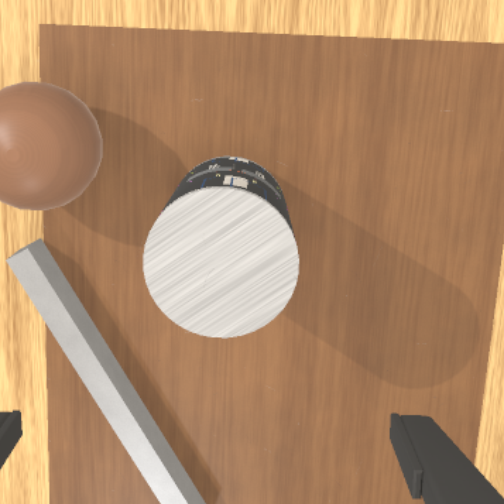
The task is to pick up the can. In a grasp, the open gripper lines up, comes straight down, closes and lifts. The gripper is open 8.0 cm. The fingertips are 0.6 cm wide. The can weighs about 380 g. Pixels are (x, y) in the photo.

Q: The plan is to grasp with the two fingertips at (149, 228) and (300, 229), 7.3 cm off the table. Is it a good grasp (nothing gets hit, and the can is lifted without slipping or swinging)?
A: Yes.
